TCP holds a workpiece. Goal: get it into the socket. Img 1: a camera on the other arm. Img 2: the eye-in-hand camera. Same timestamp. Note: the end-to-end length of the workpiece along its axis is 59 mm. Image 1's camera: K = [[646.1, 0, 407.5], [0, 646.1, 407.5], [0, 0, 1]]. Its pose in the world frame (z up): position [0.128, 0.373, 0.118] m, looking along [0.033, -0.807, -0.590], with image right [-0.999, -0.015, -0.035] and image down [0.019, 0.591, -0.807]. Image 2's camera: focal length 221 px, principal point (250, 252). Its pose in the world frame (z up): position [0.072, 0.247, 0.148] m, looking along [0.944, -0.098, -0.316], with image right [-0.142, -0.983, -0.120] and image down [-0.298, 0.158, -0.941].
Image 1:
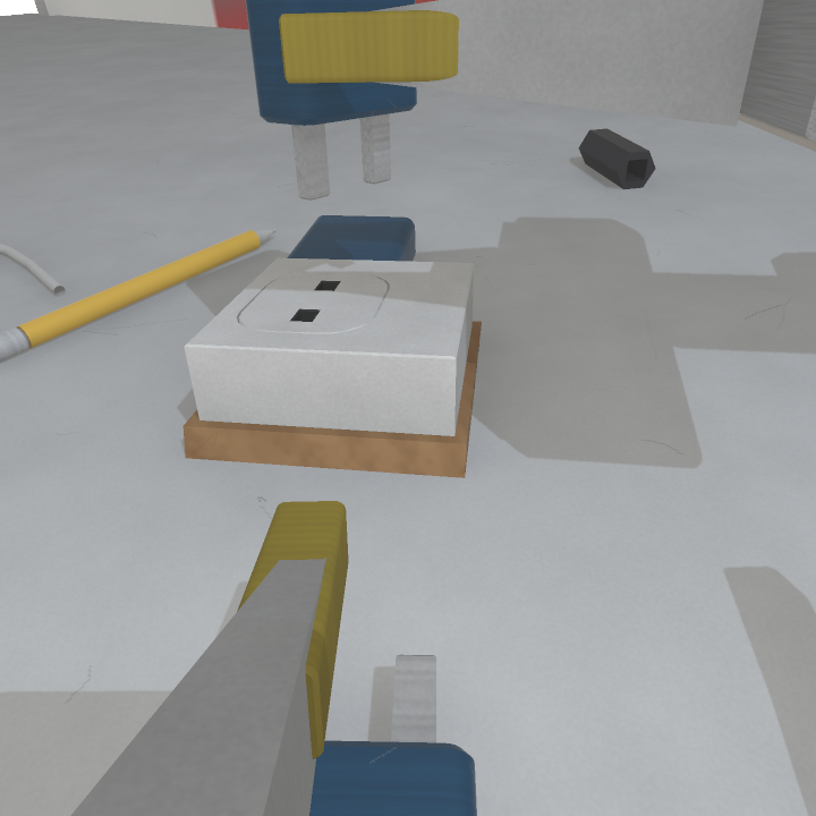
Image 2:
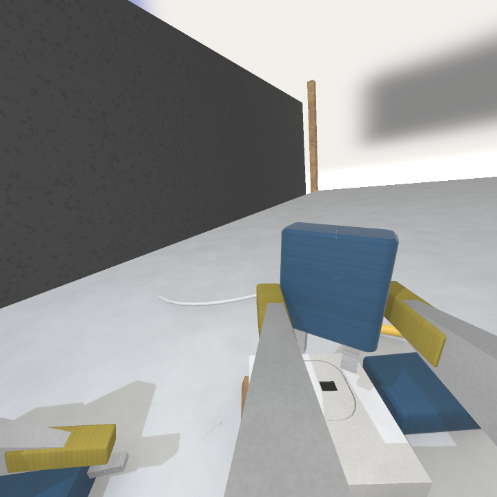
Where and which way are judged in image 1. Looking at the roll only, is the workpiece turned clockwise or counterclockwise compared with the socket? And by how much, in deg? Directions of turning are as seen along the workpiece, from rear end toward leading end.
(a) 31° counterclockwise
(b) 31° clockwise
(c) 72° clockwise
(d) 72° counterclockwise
b

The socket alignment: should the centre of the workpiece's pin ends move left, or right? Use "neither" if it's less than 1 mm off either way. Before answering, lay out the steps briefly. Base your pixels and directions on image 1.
Leading end at (347, 189), socket at (317, 299)
Gap along the axis ≈ 28.1 mm
Pushed straight in, it lands at (354, 297)
Its miss has a component of 37.4 px right
Scale that way ≈ 3.76 px/mm
Offset = 37.4 / 3.76 = 9.9 mm
Answer: left

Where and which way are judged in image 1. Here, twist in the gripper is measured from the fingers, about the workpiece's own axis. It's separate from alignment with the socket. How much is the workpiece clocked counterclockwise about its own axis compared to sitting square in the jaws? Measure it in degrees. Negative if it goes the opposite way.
-31

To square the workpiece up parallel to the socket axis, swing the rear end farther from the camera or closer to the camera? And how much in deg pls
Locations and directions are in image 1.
0°

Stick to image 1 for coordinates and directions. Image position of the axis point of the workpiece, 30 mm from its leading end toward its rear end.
(338, 49)

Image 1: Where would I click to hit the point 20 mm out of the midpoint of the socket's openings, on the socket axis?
(310, 224)

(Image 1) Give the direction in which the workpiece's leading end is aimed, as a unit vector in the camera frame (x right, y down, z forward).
[0.02, 0.86, 0.50]

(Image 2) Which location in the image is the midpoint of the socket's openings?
(307, 386)

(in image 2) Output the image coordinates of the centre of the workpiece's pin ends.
(322, 358)

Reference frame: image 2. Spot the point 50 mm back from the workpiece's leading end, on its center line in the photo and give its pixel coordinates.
(333, 253)

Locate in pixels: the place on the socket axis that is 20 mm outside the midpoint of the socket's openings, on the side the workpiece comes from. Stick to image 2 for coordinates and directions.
(310, 356)

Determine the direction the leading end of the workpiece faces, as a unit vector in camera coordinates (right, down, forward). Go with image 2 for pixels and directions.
[0.02, 0.95, 0.32]

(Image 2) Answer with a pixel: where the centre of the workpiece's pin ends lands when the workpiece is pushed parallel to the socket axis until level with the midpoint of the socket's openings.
(317, 404)

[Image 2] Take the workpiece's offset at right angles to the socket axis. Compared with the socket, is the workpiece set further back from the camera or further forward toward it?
Further forward
